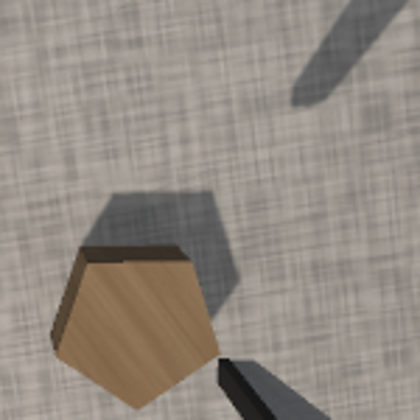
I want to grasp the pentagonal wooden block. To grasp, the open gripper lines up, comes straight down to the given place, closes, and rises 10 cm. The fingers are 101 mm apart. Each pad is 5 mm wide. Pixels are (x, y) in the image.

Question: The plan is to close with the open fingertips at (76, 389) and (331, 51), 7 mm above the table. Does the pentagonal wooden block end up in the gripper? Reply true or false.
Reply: true
